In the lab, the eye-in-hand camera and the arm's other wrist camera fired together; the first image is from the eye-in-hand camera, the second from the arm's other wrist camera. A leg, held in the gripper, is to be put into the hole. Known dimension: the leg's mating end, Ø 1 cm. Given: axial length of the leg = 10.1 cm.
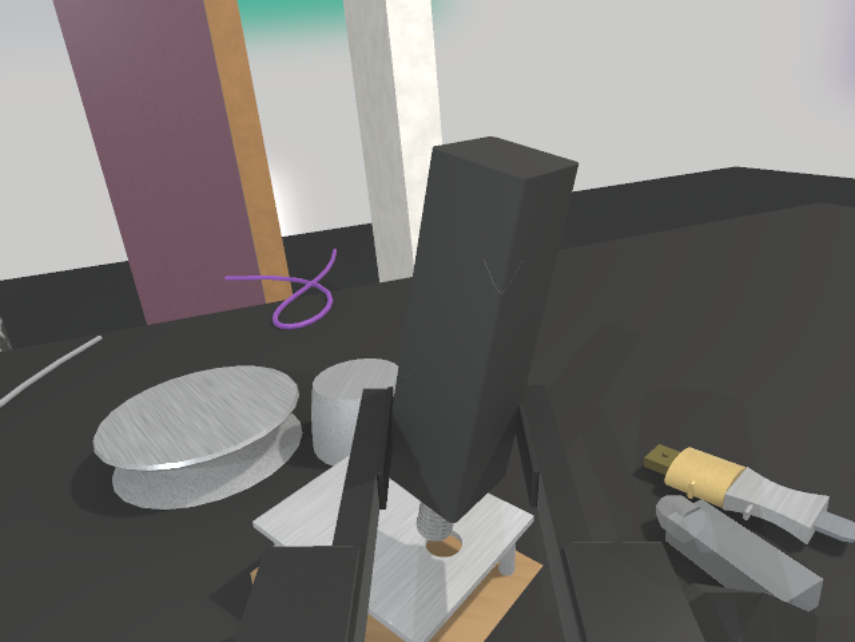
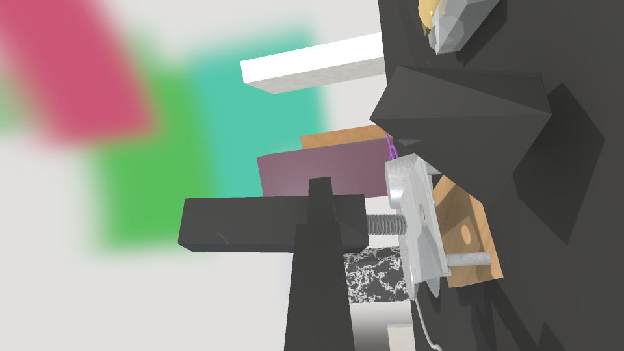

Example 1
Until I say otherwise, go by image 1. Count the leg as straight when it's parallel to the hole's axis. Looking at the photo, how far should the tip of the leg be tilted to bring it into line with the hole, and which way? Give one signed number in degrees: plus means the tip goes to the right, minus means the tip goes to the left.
9°
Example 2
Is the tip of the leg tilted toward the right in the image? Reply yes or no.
no
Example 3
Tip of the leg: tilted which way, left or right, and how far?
9° to the left
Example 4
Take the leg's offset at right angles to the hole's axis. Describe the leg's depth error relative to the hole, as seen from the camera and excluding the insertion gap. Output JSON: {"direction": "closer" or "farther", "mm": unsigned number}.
{"direction": "closer", "mm": 4}
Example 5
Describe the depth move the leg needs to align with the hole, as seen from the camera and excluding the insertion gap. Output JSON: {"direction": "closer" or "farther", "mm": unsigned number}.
{"direction": "farther", "mm": 4}
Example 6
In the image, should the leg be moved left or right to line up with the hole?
Right
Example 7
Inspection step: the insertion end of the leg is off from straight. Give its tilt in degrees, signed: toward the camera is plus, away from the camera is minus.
-6°
